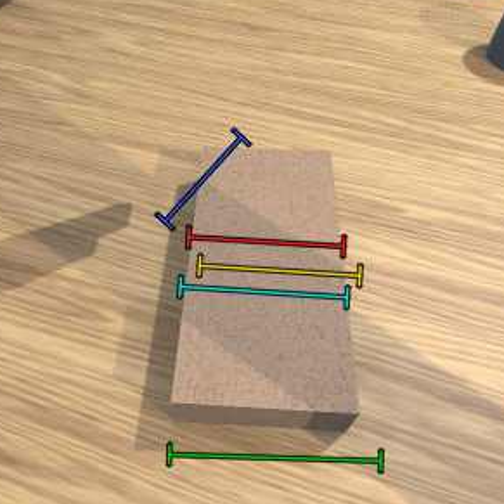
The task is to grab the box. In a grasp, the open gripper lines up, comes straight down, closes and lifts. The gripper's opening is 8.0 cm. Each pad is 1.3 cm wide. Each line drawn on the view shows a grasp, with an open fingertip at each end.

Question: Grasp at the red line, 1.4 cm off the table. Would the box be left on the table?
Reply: No.
